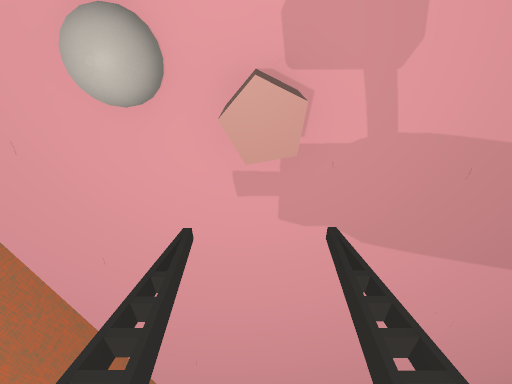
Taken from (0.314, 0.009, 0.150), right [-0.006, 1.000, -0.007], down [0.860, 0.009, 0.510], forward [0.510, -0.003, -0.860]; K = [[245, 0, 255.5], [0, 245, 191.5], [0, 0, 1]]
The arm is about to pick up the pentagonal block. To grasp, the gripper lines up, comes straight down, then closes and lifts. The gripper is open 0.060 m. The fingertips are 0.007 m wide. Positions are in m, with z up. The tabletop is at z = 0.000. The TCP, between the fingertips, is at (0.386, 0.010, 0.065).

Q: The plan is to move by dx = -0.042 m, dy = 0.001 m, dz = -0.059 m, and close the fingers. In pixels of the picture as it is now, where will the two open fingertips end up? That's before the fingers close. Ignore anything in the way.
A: (209, 109) and (314, 108)

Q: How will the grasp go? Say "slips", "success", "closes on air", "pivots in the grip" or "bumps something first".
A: success

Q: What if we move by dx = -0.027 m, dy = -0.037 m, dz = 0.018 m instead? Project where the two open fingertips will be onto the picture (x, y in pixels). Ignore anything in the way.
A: (58, 204) and (239, 203)
